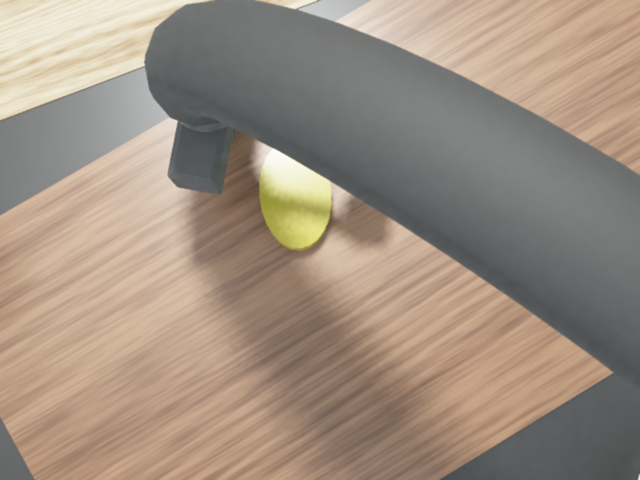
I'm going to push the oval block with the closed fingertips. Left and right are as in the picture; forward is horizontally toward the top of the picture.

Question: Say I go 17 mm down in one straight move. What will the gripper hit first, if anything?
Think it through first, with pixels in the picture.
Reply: Path of the gripper's tip: (224, 133) to (227, 138)
Height above the table: 6 mm to -10 mm
After 7 mm, a finger hits the table at (235, 142).
Answer: The table
